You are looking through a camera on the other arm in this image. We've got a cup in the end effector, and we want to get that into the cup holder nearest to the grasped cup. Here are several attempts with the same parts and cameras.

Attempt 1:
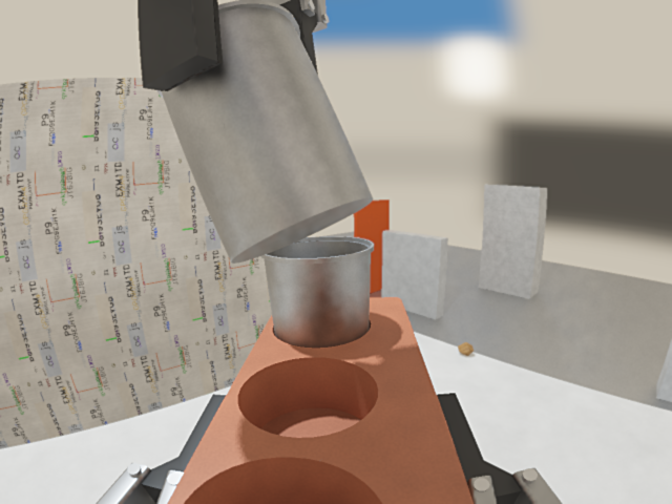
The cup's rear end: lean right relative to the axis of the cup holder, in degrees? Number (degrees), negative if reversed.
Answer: -20
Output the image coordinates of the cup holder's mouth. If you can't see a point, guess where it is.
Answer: (307, 391)
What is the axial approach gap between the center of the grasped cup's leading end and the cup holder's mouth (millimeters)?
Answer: 55.1 mm

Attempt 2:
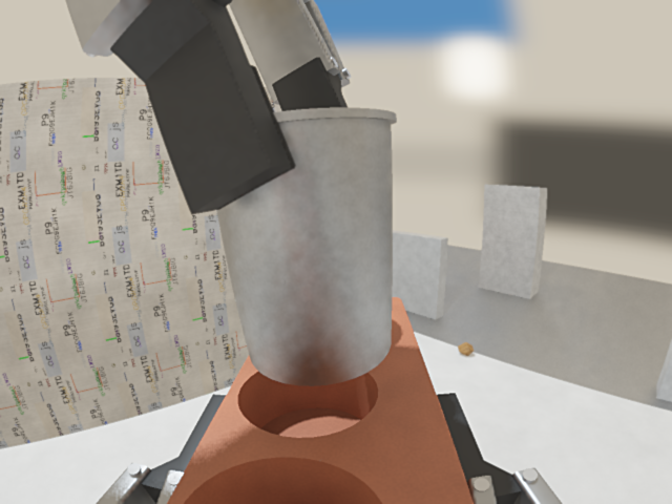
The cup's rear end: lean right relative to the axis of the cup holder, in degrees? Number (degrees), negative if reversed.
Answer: -2
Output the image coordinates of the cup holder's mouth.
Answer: (307, 391)
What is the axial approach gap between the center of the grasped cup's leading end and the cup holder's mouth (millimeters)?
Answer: 20.0 mm
